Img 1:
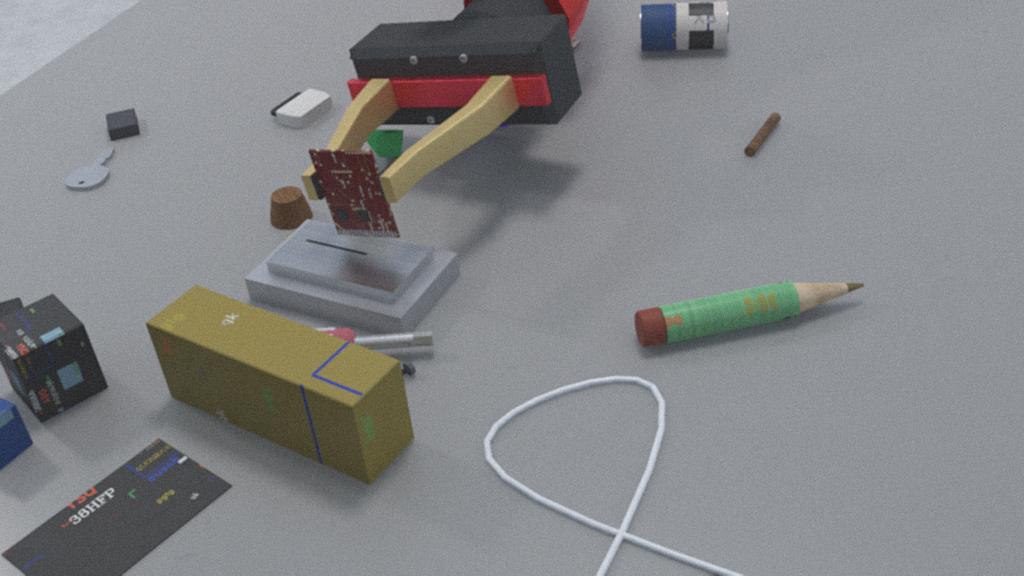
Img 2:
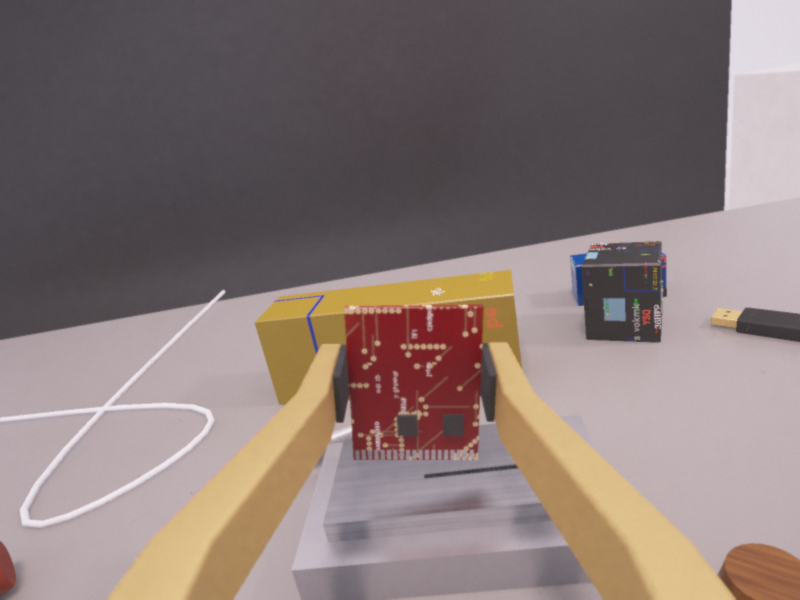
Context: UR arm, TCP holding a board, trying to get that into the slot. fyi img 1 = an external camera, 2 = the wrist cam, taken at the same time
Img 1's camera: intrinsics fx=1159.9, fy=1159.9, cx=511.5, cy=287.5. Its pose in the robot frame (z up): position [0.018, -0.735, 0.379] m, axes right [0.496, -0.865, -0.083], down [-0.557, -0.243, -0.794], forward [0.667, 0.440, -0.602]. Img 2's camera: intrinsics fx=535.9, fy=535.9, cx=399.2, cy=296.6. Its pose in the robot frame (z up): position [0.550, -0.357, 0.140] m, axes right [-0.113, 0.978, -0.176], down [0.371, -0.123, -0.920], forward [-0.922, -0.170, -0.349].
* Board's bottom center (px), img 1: (368, 235)
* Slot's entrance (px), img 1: (336, 247)
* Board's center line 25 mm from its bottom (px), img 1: (355, 195)
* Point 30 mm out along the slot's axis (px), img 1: (326, 201)
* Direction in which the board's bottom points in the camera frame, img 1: [0.22, 0.82, 0.53]
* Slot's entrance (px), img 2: (484, 470)
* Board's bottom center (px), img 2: (415, 458)
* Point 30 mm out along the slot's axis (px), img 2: (472, 391)
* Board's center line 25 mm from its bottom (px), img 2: (414, 390)
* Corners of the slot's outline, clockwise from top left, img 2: (423, 474), (545, 461), (546, 465), (423, 478)
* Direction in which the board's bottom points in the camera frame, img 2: [0.02, 0.93, 0.36]
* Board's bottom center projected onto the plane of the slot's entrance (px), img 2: (420, 484)
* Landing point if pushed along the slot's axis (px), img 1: (371, 251)

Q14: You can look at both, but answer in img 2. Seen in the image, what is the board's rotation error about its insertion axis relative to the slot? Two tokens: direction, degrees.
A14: anticlockwise 2

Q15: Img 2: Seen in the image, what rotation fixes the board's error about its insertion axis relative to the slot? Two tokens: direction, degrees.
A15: clockwise 2

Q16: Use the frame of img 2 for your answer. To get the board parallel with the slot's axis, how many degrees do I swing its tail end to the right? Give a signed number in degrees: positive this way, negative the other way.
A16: -9

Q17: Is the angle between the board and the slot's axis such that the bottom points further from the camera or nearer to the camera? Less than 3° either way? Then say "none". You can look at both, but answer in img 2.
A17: none

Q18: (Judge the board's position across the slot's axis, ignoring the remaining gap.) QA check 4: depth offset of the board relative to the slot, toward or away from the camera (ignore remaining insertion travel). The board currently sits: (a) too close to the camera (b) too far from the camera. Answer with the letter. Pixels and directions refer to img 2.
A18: a

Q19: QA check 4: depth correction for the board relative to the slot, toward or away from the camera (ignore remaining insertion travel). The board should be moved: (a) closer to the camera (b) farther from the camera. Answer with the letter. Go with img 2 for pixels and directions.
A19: b

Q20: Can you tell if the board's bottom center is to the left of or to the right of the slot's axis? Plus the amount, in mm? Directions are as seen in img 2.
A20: 21.2 mm left

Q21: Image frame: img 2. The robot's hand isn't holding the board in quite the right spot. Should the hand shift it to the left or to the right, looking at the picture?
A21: It should shift it to the right.

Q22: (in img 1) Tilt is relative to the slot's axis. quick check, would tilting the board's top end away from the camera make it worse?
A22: yes

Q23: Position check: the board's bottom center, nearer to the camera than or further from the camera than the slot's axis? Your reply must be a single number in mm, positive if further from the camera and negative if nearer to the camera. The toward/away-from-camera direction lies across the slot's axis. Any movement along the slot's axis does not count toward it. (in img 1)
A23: -10.5

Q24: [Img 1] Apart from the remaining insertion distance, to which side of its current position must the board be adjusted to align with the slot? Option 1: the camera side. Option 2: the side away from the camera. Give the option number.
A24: 2
